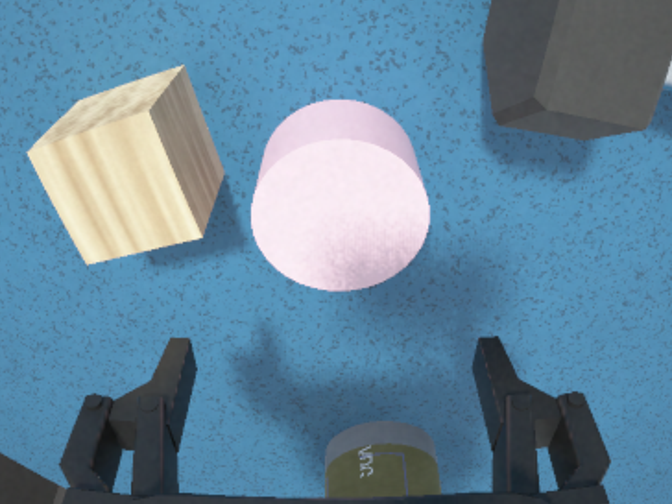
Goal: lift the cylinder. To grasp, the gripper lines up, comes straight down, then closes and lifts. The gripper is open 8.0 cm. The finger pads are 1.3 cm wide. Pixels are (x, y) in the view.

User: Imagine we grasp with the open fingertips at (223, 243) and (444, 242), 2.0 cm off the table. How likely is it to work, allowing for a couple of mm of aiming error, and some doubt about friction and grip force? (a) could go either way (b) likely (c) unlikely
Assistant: a
